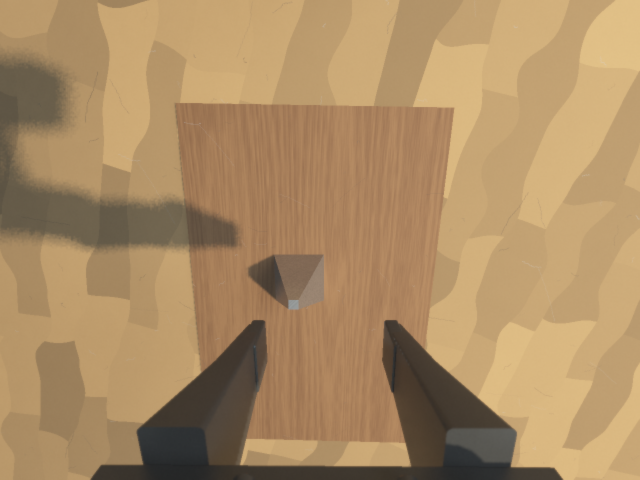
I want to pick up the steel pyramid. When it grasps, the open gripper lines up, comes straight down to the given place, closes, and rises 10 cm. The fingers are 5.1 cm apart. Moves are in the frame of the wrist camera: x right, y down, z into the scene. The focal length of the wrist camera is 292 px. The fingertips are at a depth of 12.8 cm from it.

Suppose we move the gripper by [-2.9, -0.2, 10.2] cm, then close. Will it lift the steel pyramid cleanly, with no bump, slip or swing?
Yes

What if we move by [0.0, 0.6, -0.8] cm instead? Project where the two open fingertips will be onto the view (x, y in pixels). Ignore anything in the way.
[263, 361] and [386, 361]

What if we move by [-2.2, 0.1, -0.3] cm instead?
[213, 346] and [332, 347]
